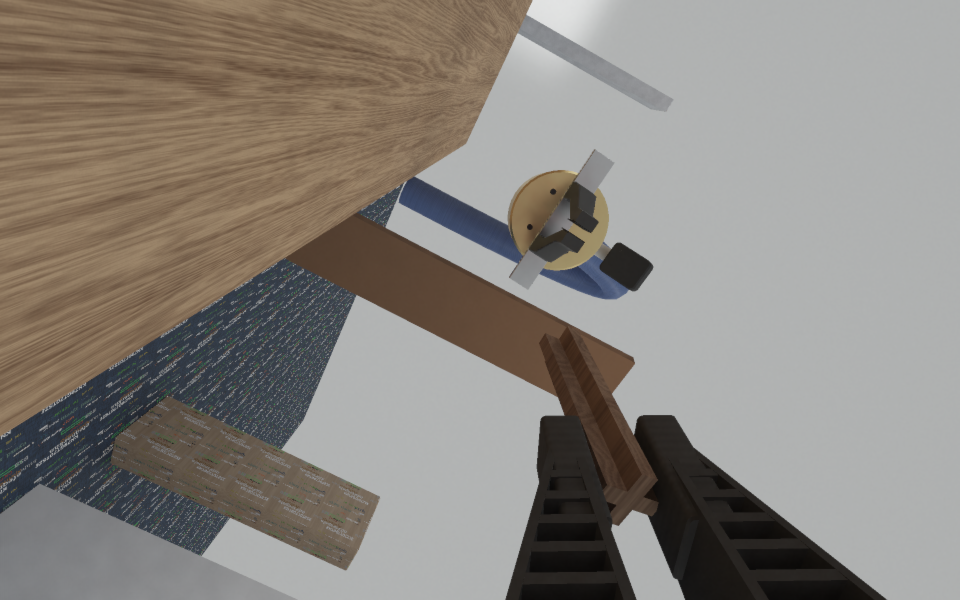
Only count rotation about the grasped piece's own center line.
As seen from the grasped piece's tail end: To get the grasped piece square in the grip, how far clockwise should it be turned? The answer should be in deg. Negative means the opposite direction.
-26

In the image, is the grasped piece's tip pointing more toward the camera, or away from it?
away

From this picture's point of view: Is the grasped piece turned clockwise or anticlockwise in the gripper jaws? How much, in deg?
clockwise, 26°

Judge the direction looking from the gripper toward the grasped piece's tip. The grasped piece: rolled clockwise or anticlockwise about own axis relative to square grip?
clockwise
